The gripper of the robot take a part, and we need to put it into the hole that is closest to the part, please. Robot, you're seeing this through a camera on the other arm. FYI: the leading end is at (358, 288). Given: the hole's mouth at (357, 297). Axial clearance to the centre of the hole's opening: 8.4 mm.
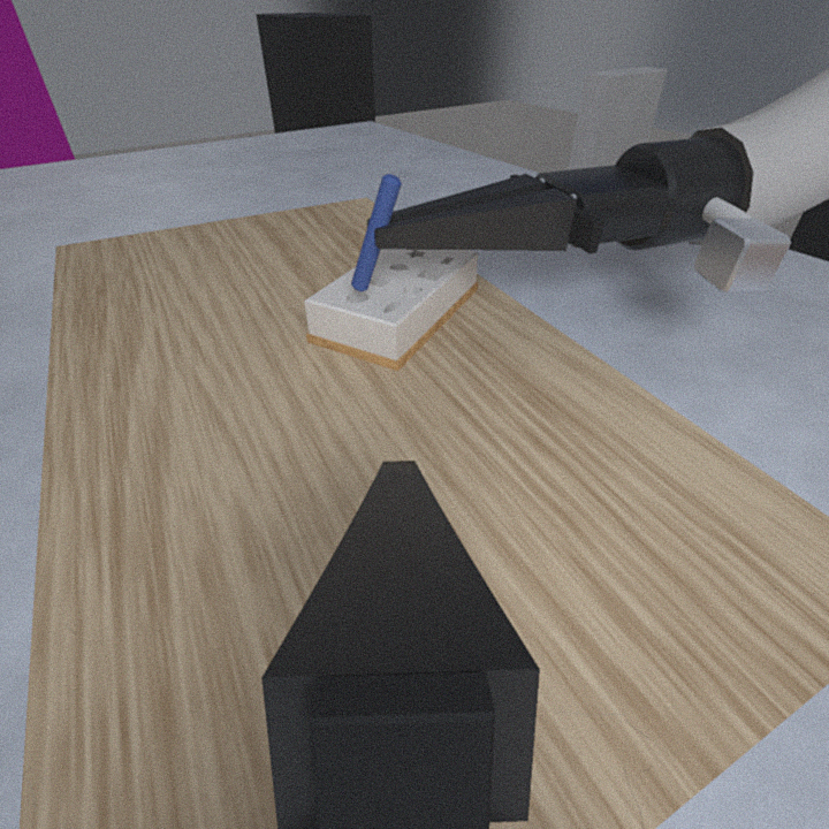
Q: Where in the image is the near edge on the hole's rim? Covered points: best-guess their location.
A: (357, 302)
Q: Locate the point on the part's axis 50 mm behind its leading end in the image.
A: (383, 207)
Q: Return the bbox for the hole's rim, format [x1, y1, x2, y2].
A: [346, 292, 368, 302]
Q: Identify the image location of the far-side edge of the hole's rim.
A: (357, 292)
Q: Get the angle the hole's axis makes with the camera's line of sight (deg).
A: 63°
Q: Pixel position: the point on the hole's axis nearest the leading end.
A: (356, 284)
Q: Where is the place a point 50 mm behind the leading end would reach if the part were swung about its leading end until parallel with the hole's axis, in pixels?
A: (352, 201)
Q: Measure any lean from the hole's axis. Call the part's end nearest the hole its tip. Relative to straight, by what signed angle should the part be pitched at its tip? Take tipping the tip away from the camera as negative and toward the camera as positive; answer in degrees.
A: +4°
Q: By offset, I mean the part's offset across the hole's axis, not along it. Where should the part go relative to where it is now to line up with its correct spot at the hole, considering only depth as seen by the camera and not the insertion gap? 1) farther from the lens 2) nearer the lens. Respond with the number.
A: 1
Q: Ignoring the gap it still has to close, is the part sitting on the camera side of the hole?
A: Yes
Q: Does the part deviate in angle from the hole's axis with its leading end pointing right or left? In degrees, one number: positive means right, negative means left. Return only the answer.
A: -19
